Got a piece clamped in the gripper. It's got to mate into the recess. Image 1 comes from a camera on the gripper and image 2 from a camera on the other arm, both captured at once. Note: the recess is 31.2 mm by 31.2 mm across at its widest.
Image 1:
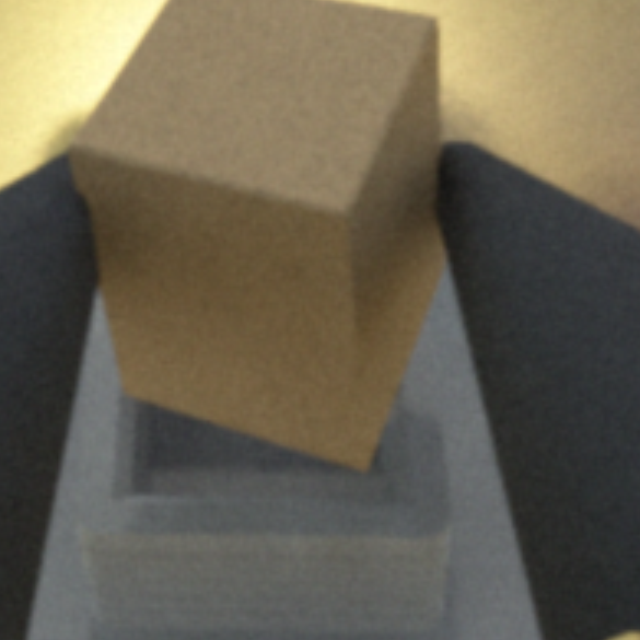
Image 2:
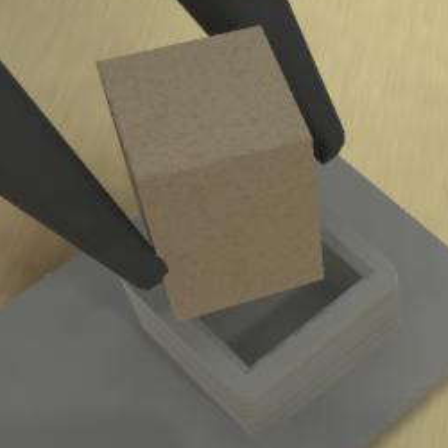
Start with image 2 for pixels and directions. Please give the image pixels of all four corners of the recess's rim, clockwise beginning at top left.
(153, 270), (268, 189), (363, 272), (247, 362)

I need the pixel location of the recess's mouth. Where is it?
(258, 271)

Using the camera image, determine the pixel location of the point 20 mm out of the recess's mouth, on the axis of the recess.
(243, 215)

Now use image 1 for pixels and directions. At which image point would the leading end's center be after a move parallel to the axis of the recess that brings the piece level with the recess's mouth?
(288, 389)

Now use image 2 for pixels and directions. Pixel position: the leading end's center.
(230, 245)

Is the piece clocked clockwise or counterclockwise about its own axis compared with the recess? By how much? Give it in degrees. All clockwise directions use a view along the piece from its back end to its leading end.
clockwise, 22.2 degrees

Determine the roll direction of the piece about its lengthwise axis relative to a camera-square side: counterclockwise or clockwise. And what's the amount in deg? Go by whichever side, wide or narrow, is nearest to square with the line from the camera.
counterclockwise, 7.5 degrees

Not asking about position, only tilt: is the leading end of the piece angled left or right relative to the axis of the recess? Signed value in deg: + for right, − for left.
-3.4

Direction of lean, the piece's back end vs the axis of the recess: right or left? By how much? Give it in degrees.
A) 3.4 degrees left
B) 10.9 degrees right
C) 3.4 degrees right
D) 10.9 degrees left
C

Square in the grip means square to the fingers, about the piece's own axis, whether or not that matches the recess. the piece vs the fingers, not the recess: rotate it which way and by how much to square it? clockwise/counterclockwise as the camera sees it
counterclockwise, 22.2°

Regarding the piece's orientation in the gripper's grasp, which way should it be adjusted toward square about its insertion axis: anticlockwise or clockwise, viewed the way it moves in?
Anticlockwise

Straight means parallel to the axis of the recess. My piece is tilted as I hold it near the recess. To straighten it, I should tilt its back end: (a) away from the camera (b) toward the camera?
b

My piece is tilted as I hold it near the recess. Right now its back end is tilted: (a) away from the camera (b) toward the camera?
a

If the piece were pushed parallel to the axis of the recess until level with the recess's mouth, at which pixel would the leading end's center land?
(239, 275)

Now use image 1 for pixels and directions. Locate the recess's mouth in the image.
(260, 375)

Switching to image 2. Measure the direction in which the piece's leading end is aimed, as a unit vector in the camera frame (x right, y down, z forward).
[-0.08, 0.57, 0.82]

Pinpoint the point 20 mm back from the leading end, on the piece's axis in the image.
(217, 180)

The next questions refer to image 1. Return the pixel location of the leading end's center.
(287, 332)
